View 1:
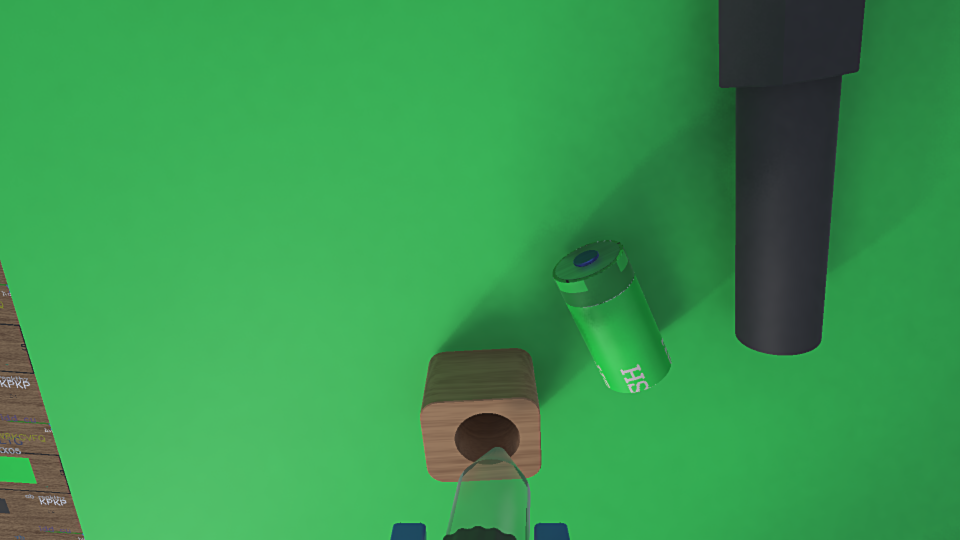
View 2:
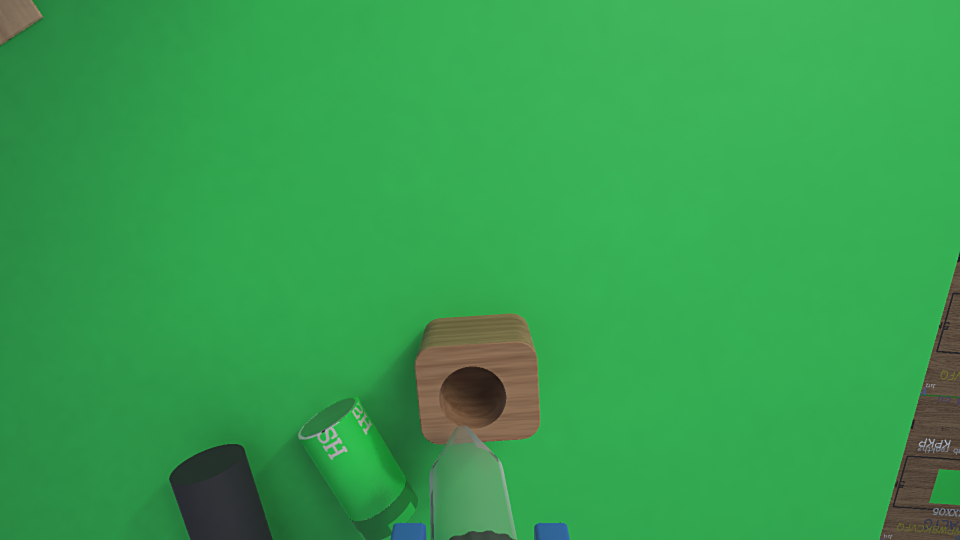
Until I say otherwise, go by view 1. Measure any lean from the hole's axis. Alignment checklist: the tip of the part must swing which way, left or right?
left
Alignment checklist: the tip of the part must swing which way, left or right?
left
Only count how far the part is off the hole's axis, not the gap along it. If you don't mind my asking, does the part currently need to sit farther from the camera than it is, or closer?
farther
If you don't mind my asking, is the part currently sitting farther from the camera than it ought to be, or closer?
closer
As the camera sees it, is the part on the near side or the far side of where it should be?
the near side
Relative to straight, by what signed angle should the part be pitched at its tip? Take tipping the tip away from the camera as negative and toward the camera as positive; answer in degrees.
+10.1°
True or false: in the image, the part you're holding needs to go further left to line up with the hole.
True
